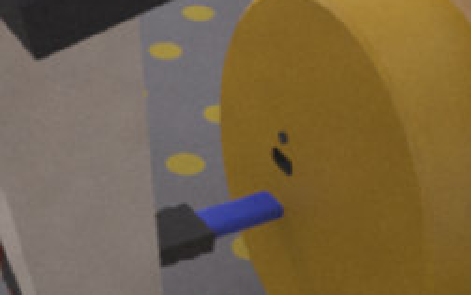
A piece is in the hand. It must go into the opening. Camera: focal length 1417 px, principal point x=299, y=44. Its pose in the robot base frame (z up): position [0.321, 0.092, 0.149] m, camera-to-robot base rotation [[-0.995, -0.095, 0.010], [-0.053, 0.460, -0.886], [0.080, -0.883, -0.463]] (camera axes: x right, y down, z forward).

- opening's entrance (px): x=282, y=161
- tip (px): x=273, y=204
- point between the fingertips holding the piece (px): x=78, y=292
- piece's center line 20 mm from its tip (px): x=162, y=238
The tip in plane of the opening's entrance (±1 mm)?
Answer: yes
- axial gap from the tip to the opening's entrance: 1 mm
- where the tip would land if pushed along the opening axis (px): x=276, y=203
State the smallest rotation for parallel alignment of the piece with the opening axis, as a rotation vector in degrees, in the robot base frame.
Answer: [-1, 2, -5]
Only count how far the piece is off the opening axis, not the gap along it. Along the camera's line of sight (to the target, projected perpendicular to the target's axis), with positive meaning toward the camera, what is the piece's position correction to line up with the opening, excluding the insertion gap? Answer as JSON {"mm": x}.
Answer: {"mm": 5}
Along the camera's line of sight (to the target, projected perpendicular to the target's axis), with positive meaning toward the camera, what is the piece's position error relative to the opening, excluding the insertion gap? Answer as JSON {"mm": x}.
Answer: {"mm": -5}
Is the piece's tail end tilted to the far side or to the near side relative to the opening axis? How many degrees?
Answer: near side, 5.8°
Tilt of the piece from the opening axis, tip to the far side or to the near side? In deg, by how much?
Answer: far side, 5.8°
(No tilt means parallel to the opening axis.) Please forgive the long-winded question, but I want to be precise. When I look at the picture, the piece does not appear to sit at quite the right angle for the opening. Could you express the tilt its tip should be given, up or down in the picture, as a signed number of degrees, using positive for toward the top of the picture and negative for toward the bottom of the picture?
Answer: -1.6°
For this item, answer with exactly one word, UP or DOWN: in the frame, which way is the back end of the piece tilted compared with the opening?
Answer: DOWN
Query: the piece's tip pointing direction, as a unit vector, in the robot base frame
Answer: [-0.77, -0.63, -0.04]
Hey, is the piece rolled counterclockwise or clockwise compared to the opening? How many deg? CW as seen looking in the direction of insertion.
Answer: clockwise, 2.2°
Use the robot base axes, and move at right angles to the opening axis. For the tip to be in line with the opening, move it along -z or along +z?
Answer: +z
